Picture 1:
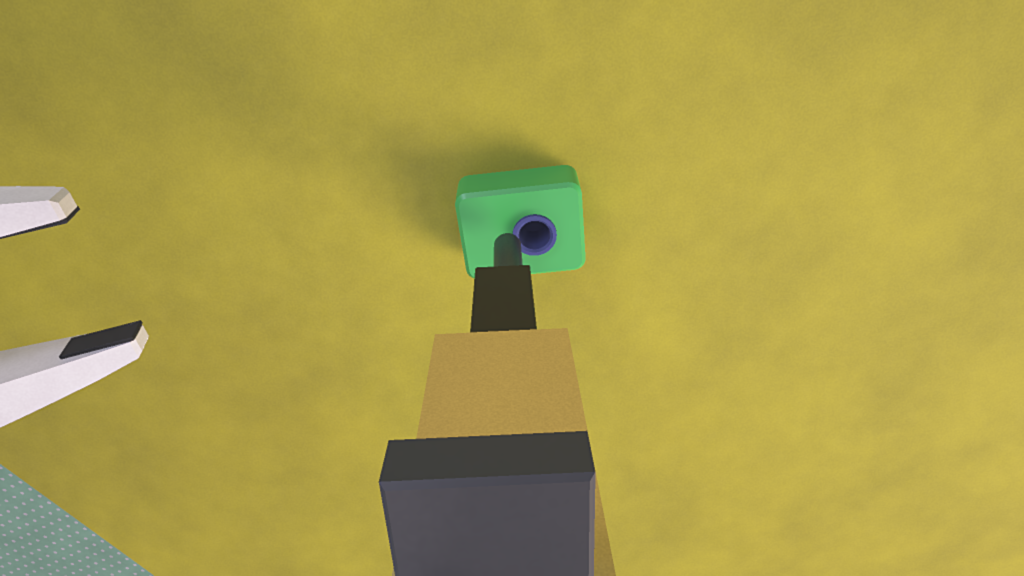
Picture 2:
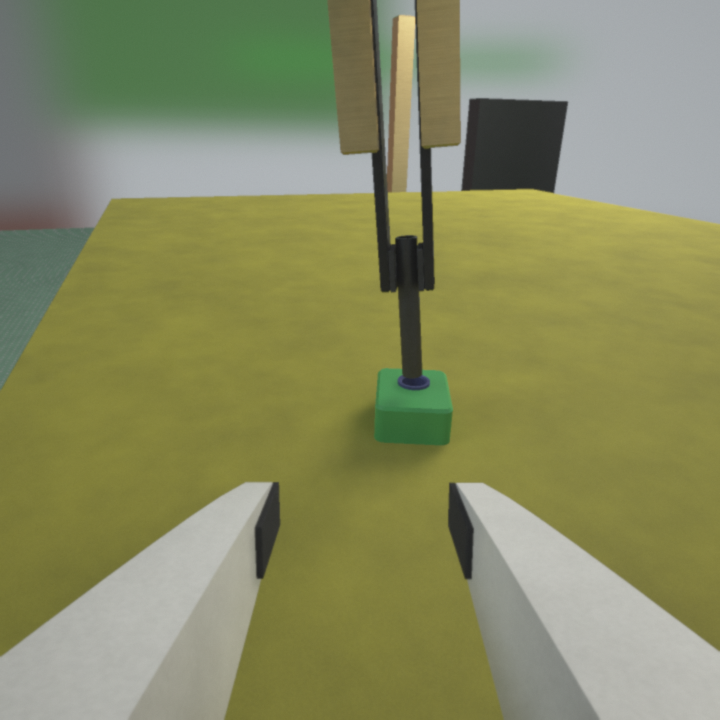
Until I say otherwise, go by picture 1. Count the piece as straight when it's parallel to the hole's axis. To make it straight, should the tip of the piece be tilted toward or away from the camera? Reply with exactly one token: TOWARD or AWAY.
TOWARD
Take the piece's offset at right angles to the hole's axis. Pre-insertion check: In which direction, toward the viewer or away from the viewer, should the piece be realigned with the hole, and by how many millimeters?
Away from the viewer, 0.8 mm
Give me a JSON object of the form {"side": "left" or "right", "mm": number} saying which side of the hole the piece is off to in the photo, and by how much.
{"side": "left", "mm": 9.6}
